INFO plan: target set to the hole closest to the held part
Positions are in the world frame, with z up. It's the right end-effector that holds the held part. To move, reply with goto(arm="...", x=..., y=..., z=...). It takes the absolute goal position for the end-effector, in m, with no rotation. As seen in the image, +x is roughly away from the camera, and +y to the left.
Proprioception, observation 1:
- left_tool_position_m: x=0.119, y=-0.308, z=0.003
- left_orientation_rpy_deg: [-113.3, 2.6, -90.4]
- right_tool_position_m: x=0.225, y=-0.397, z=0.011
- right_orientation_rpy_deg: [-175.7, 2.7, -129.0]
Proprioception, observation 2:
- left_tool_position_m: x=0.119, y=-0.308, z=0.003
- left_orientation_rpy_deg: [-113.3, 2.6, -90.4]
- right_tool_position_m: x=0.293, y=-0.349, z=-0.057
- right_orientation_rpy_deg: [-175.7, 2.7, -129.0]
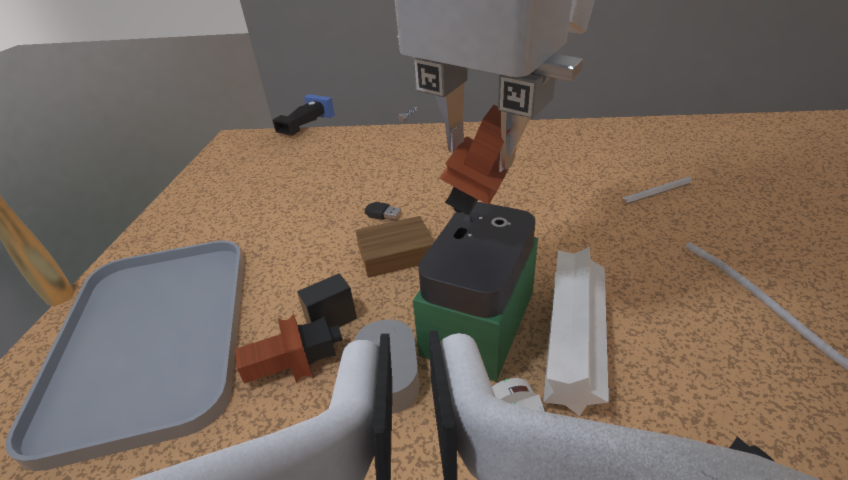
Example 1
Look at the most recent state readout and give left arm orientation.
[-113.3, 2.6, -90.4]
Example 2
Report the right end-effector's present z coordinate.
-0.057 m
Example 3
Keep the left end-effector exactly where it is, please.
goto(arm="left", x=0.119, y=-0.308, z=0.003)
